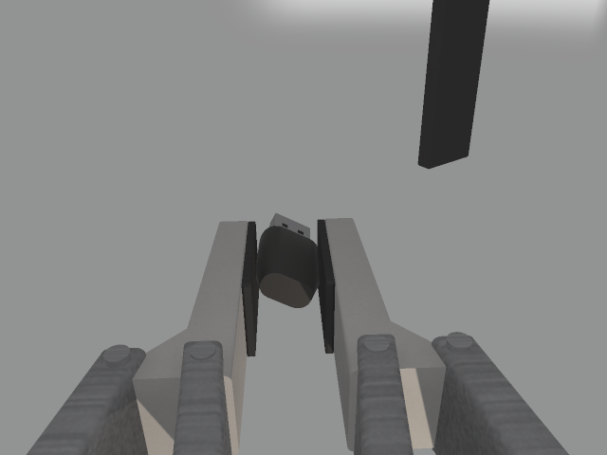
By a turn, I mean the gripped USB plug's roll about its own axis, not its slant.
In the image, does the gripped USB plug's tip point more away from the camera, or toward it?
Away
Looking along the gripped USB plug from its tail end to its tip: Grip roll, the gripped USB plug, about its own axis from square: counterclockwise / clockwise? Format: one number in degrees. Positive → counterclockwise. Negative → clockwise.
-28
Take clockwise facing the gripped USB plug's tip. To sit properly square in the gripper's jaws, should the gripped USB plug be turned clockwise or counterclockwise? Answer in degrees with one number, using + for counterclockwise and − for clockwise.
-28
